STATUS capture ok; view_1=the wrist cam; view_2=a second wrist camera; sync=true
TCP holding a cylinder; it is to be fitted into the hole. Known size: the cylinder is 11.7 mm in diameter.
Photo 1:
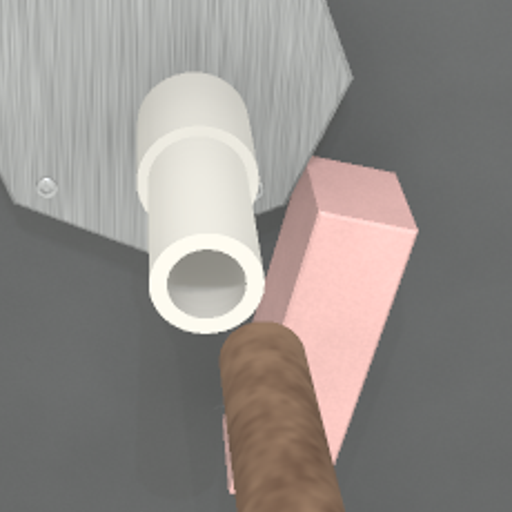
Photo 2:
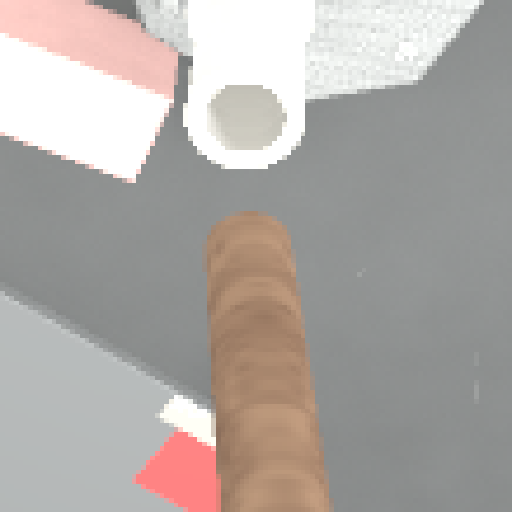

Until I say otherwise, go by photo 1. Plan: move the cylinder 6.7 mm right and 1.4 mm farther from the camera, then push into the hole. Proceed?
Not yet. That move goes the wrong way. Swing the cylinder's tail end 4.8° farther from the camera, pivoting on its tip. Shift the cylinder 6.7 mm left and 1.4 mm farther from the camera. Then slide it straight in.
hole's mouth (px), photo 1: (206, 284)
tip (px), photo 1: (262, 360)
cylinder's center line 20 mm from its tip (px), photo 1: (277, 439)
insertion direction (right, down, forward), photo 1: [0.01, -0.45, 0.90]
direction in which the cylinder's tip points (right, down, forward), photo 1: [0.00, -0.37, 0.93]
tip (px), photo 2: (248, 248)
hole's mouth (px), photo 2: (245, 118)
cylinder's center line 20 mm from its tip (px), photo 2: (257, 343)
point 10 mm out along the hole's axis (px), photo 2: (243, 152)
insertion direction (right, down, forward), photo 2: [-0.03, -0.43, 0.90]
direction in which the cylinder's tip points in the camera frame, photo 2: [-0.11, -0.45, 0.89]
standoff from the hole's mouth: 24.2 mm
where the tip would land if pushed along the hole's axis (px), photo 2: (251, 157)
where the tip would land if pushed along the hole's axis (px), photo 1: (249, 271)
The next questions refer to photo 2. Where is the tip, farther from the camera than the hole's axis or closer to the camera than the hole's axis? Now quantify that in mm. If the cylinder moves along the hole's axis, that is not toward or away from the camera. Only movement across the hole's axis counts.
6.7 mm farther
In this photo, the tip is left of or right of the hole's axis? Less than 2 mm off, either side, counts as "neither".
neither
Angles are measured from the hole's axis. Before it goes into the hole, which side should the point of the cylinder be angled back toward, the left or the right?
It should be angled back toward the right.
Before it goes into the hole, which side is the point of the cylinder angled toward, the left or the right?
It's angled toward the left.
